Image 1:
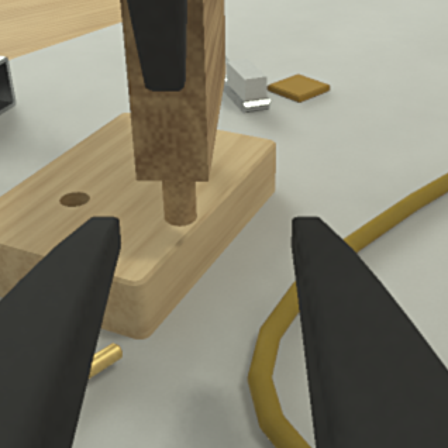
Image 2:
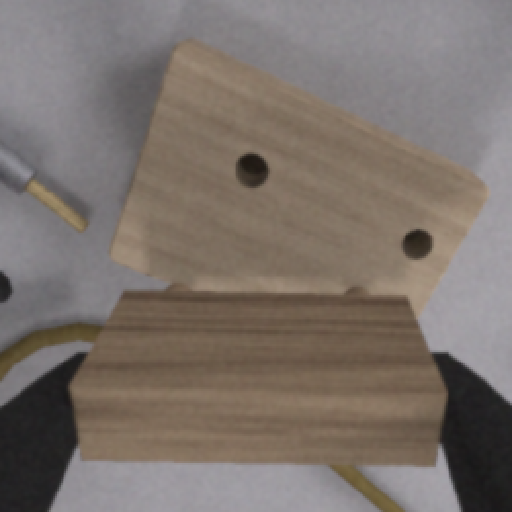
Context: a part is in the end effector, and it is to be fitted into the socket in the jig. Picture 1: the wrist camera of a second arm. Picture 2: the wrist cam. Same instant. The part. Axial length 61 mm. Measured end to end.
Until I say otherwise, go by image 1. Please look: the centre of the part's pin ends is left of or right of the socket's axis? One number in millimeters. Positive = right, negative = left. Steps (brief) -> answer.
Leading end at (189, 174), socket at (120, 163)
Gap along the axis ≈ 5.7 mm
Pushed straight in, it lands at (190, 193)
Its miss has a component of 67.4 px right
Scale that way ≈ 3.57 px/mm
Offset = 67.4 / 3.57 = 18.9 mm
Answer: 18.9
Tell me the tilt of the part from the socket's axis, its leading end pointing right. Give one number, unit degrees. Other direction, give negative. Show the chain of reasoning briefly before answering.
Leading end at (189, 174)
20 mm back along its center line: (186, 104)
If it were straight, that would be at (186, 104)
The difference has a component of 0.1 px right
At about 3.97 px/mm, that's 0.1 / 3.97 = 0.0 mm
Its tail end leans asin(0.0 / 20) = 0° that way
Answer: 0
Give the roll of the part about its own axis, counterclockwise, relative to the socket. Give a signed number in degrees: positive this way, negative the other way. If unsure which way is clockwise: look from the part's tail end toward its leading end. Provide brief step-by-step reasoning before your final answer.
Across its leading end, its midline runs from (175, 174) to (204, 175)
Matched to the socket, that would run from (177, 172) to (202, 177)
So it's rolled about 22° counterclockwise
Answer: 22
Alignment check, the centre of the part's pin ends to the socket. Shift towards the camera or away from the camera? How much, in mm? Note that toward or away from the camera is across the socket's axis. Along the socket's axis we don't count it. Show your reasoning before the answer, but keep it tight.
Image 1: leading end at (189, 174), socket at (120, 163)
Image 2: leading end at (267, 298), socket at (336, 208)
Let g be the gap along the axis, d the offset away from image 1's camera, and s the offset to the right in image 1
s ≈ 18.9 mm
In image 1 it looks -4.5 mm out along the axis: 0.89 g + 0.45 d - 0.02 s = -4.5
In image 2 it looks -22.4 mm across the axis (right is positive): 0.99 d - 0.11 s = -22.4
Solving: g = 5.7 mm, d = -20.5 mm
Answer: away, 20.5 mm
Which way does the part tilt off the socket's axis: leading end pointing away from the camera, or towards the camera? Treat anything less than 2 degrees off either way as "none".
none
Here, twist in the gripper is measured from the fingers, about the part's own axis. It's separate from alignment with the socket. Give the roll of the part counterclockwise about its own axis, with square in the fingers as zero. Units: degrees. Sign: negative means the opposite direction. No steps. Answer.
-1
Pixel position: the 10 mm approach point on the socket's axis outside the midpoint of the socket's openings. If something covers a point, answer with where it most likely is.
(117, 132)
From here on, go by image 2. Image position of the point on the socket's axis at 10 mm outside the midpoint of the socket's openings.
(339, 219)
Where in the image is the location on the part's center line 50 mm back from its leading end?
(261, 396)
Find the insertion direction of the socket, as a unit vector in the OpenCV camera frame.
[0.00, -0.49, 0.87]
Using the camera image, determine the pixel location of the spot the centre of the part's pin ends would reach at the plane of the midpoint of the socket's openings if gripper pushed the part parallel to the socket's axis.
(268, 290)
